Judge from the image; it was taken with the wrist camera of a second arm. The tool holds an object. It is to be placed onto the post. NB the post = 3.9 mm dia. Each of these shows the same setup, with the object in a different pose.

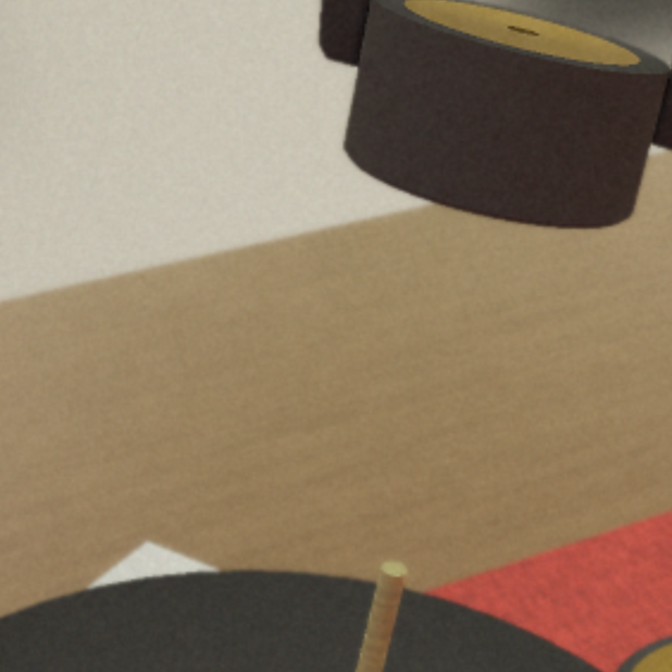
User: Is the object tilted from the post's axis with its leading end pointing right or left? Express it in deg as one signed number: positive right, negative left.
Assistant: 1
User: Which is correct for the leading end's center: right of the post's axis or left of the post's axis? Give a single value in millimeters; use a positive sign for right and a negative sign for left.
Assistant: 0.0

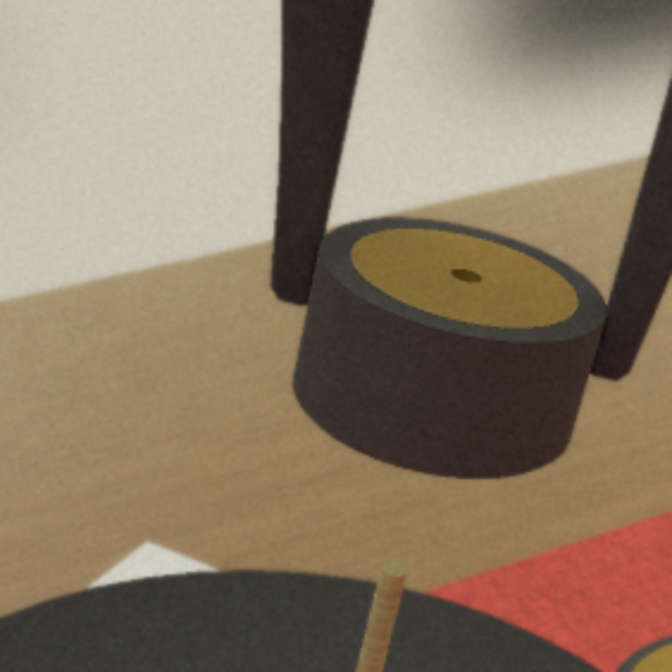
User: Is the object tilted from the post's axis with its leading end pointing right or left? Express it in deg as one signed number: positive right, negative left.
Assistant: 0
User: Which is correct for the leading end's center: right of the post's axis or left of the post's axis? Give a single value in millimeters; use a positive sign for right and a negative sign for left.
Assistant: 0.0

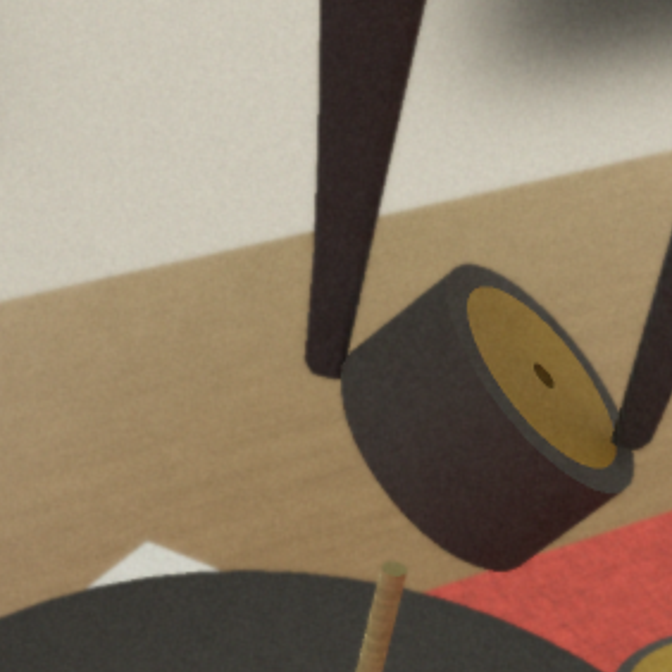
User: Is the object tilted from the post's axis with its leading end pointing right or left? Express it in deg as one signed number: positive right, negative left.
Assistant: -34
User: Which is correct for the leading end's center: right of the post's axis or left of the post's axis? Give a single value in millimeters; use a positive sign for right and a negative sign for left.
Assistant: 2.2

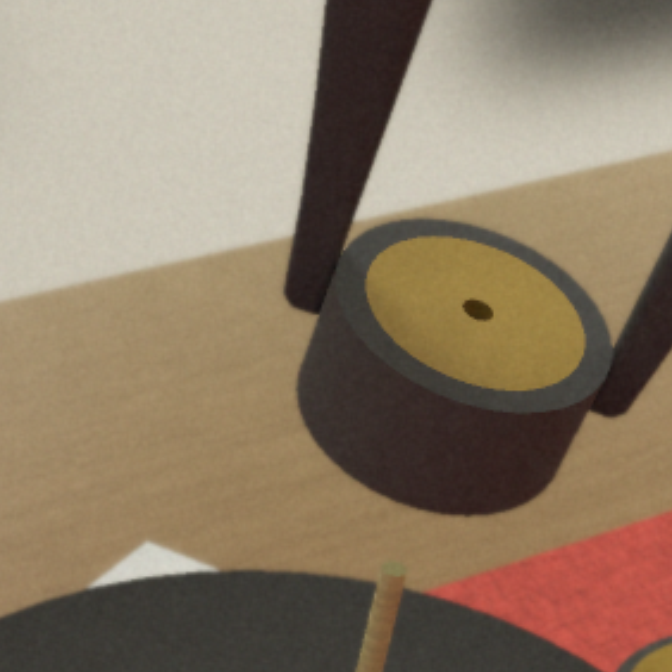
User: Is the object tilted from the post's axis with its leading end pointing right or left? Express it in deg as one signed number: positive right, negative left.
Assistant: -7
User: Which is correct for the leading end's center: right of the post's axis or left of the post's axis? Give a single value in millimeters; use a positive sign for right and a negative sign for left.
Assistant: 0.0

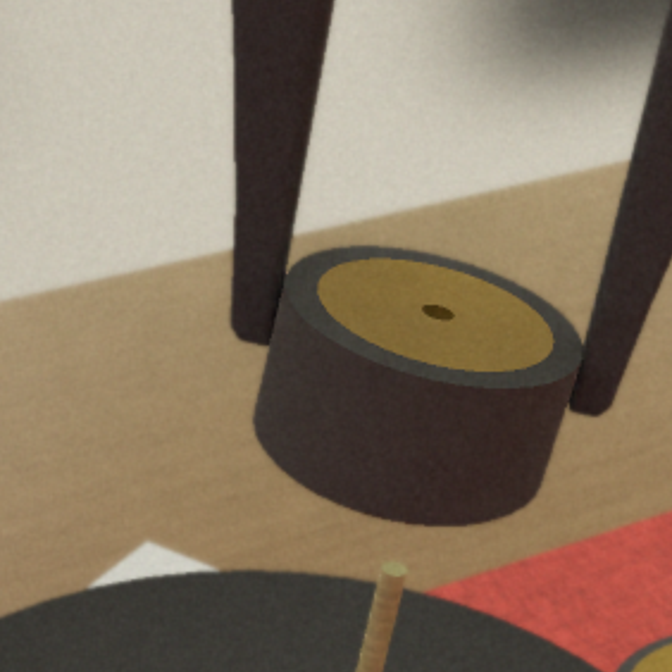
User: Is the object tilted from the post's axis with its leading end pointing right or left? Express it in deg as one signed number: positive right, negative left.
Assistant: -2
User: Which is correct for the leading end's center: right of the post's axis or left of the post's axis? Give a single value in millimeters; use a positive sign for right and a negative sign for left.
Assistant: -3.2

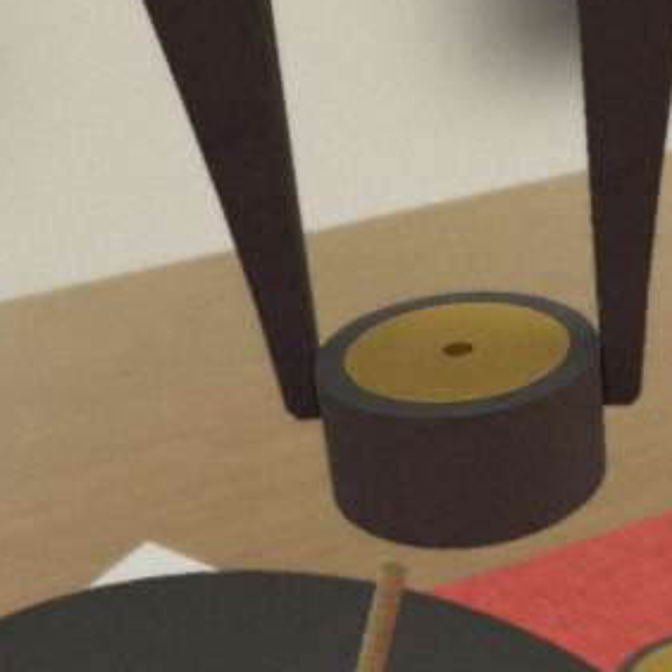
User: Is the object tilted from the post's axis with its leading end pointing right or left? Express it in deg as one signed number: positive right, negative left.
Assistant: 18
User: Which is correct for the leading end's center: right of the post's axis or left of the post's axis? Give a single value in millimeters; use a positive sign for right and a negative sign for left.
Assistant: 7.7

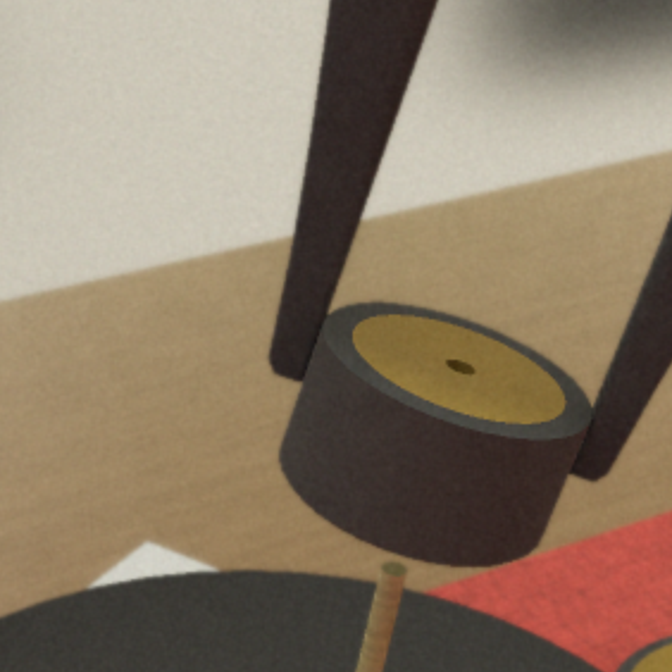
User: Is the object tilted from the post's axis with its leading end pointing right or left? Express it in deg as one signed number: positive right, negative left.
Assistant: -6
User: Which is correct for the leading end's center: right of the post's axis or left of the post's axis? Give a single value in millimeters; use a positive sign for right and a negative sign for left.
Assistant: 0.0

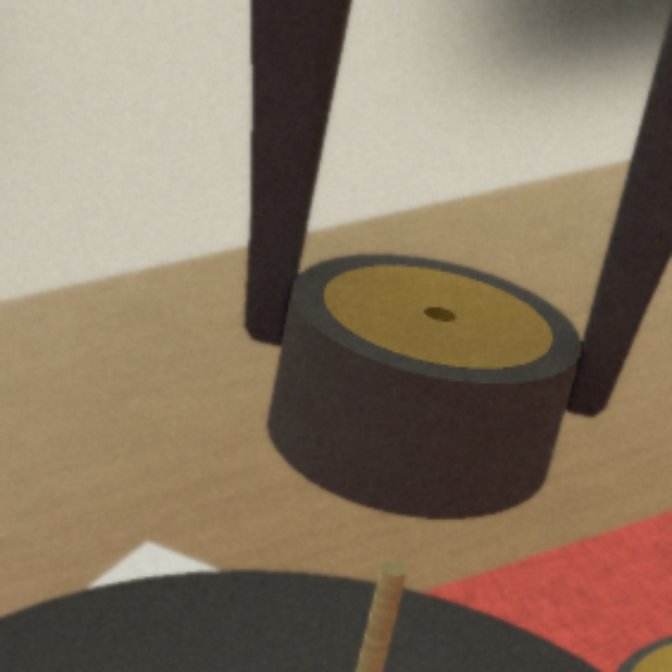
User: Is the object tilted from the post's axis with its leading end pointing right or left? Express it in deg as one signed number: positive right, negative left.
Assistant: 0
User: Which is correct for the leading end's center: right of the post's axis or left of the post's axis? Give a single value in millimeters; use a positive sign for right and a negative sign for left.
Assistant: -2.0
